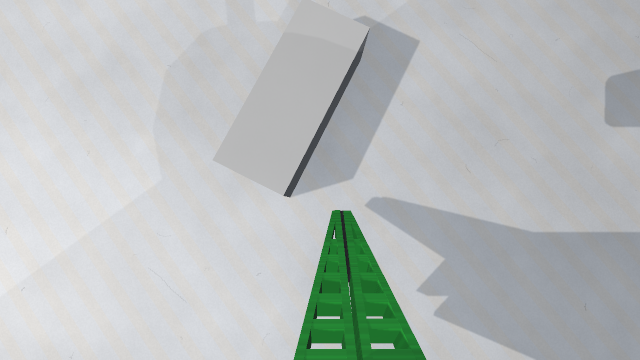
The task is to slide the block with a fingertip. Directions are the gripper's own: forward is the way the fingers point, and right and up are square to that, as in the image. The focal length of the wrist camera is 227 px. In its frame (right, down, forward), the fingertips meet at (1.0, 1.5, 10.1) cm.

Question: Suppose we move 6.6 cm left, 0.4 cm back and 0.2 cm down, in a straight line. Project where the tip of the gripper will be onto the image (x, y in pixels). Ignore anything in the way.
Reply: (192, 224)

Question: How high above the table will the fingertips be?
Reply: 1.5 cm

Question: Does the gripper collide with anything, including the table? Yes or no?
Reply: No

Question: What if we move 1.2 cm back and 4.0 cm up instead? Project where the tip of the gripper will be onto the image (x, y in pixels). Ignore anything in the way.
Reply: (352, 148)

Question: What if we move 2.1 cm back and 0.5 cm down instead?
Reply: (344, 263)

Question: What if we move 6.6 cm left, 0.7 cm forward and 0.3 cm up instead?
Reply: (197, 197)
